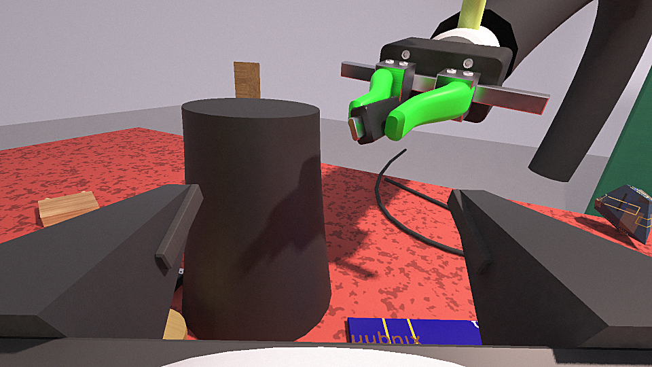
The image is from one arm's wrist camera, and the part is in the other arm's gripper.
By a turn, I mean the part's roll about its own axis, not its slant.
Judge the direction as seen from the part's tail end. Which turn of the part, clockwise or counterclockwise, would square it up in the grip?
Counterclockwise
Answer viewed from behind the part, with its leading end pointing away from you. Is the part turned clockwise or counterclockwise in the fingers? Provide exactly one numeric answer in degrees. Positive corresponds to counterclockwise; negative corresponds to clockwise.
-25.5
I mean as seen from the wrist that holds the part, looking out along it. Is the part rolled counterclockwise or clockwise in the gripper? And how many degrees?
Clockwise, 25.5°
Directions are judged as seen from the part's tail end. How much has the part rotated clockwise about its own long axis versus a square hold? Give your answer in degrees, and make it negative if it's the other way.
+25.5
